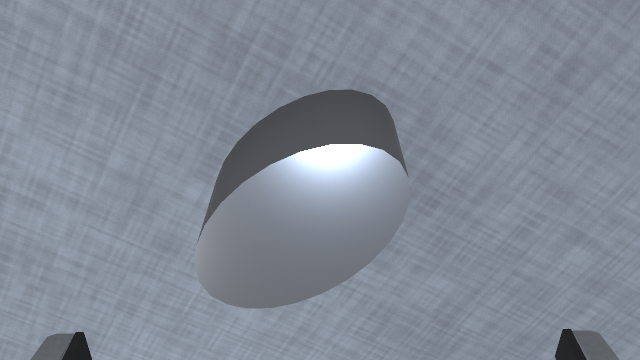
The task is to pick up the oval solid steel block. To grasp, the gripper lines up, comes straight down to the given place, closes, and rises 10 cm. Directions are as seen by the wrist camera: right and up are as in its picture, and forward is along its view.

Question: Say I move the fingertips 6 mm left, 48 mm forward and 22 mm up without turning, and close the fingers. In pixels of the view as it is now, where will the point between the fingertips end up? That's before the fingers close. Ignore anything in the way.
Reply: (301, 227)

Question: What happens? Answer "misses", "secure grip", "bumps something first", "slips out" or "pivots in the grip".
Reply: slips out
